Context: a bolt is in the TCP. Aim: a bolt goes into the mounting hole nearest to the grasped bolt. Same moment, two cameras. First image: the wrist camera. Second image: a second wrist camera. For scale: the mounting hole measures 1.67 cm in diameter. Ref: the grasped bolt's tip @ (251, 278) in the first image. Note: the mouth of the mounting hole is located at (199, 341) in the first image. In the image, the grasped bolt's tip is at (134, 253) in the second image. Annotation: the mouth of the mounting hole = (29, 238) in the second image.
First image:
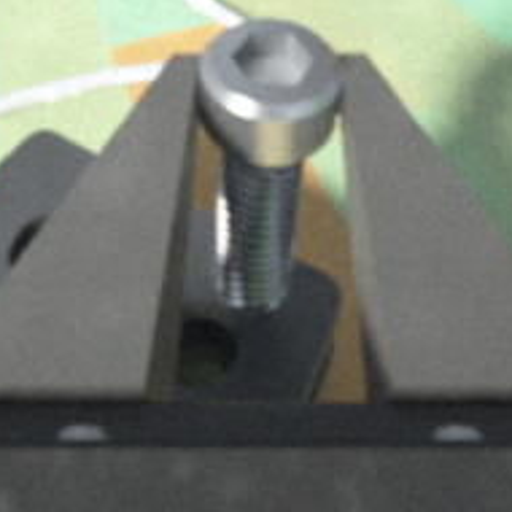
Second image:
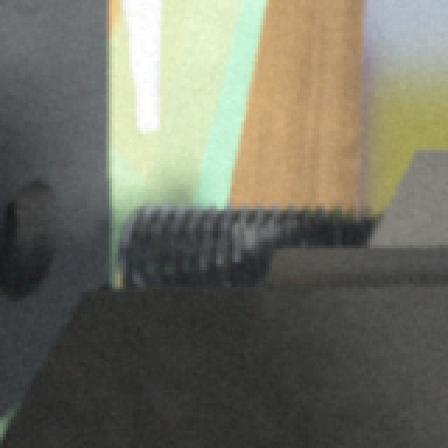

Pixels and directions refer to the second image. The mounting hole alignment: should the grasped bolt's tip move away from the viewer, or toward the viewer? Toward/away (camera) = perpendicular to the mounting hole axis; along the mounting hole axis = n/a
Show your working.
The second image: tip at (134, 253), mounting hole at (29, 238)
The first image: tip at (251, 278), mounting hole at (199, 341)
Let g be the gap along the axis, d the offset away from the second image's camera, and s the offset downward in the second image
s ≈ 2.2 mm
In the second image it looks 15.0 mm out along the axis: 0.87 g + 0.49 d - 0.01 s = 15.0
In the first image it looks 11.0 mm across the axis (right is positive): 0.8 d + 0.6 s = 11.0
Solving: g = 10.5 mm, d = 12.1 mm
=> toward

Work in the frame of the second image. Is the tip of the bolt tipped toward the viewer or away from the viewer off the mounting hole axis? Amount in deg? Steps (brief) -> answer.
Tip at (134, 253)
20 mm back along its center line: (258, 251)
If it were straight, that would be at (257, 252)
The difference has a component of 1.5 px away from the viewer
At about 1.46 px/mm, that's 1.5 / 1.46 = 1.0 mm
Its back end leans asin(1.0 / 20) = 3° that way, so its tip points toward the viewer
=> 3° toward

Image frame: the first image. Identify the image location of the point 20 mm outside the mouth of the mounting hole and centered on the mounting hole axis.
(197, 282)

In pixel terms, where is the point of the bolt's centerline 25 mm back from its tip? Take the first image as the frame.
(259, 194)

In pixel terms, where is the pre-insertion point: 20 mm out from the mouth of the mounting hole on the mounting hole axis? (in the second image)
(167, 238)

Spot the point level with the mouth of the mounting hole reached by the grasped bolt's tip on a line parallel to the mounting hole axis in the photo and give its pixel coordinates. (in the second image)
(69, 253)

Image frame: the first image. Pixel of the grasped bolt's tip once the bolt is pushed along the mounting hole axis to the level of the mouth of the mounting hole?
(249, 307)

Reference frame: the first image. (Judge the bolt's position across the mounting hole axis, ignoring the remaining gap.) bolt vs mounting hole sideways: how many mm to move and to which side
10.6 mm, left

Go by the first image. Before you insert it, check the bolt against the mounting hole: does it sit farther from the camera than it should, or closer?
Farther

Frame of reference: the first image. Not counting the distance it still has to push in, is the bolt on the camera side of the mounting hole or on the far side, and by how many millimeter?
On the far side, 6.3 mm.
